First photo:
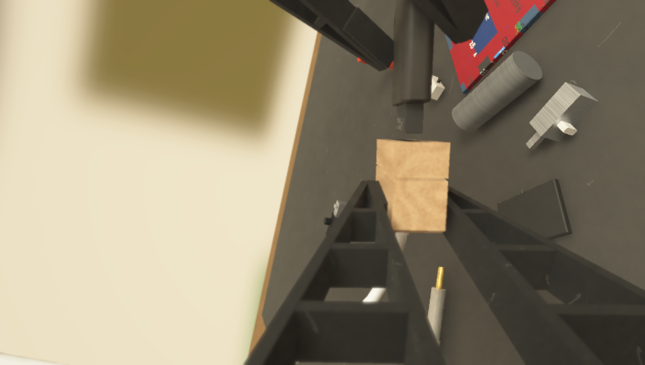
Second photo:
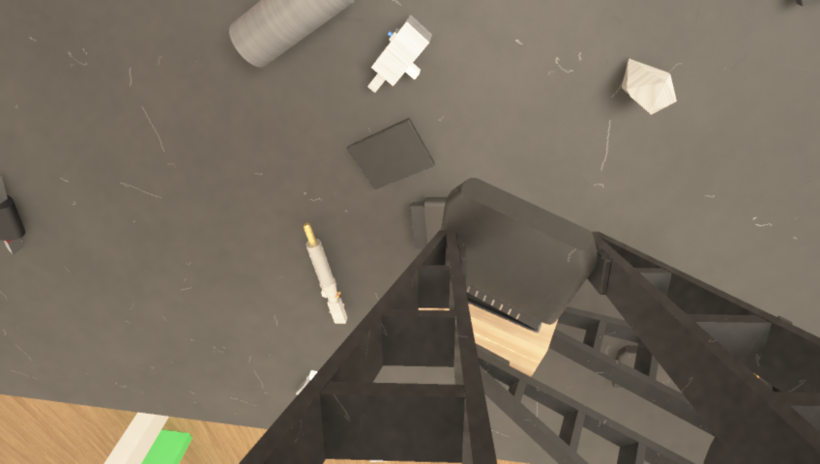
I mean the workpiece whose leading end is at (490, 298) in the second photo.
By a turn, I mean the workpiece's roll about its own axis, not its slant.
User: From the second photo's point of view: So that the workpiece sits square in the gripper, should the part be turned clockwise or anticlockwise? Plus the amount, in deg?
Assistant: 30° anticlockwise
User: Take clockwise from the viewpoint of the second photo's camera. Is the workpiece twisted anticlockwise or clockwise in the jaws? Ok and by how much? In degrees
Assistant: 30° clockwise
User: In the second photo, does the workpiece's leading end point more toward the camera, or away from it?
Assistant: away
